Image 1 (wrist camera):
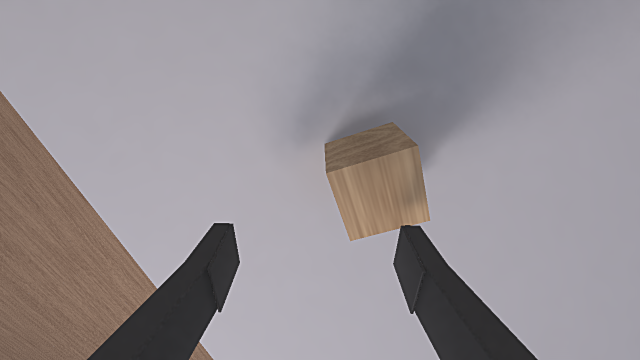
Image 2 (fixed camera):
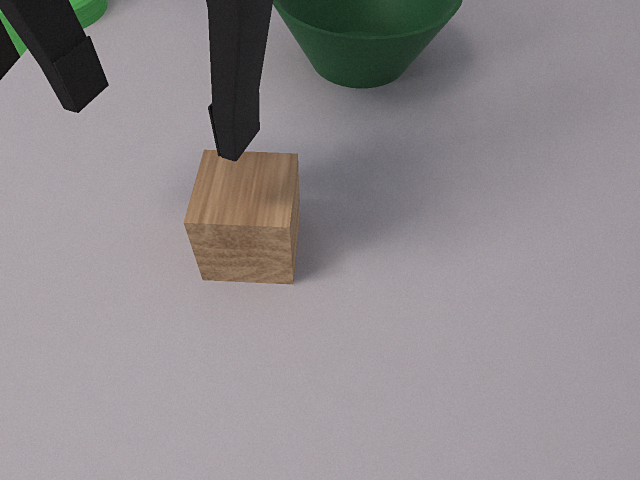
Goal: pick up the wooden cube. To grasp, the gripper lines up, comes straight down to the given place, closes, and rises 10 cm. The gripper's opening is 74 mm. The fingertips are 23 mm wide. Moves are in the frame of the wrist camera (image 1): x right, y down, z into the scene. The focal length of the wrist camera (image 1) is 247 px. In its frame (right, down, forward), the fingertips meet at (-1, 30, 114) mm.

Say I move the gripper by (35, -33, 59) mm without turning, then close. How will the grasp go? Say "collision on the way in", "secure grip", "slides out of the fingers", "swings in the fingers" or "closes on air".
secure grip

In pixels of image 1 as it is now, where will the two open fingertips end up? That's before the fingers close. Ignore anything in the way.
(315, 175) and (420, 176)

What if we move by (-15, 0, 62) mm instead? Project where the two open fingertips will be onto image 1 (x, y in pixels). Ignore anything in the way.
(245, 221) and (349, 222)
